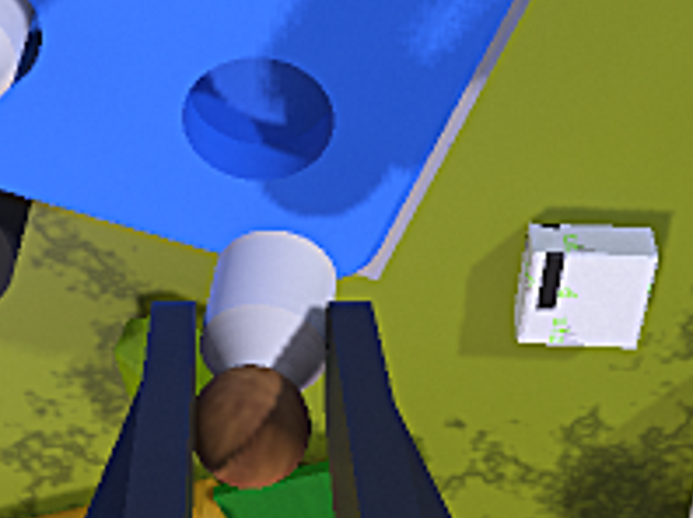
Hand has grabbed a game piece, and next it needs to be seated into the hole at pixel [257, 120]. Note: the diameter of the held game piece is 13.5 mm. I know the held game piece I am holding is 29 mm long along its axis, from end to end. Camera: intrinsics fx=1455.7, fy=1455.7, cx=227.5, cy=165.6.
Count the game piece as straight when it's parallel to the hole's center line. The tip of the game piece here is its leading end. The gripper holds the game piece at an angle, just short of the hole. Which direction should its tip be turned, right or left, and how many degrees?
Left, 4 degrees

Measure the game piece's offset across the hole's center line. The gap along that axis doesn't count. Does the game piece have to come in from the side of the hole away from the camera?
Yes

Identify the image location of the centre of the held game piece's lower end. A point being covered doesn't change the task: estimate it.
[276, 273]

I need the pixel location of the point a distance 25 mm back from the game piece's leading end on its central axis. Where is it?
[247, 441]

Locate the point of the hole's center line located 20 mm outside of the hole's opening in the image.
[249, 235]

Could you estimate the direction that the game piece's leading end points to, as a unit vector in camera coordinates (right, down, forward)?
[0.14, -0.60, 0.79]

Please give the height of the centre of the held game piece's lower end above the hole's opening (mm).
12 mm

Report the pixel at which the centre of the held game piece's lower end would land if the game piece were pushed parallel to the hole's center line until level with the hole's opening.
[279, 208]

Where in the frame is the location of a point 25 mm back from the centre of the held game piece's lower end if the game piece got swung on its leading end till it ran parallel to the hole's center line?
[267, 444]
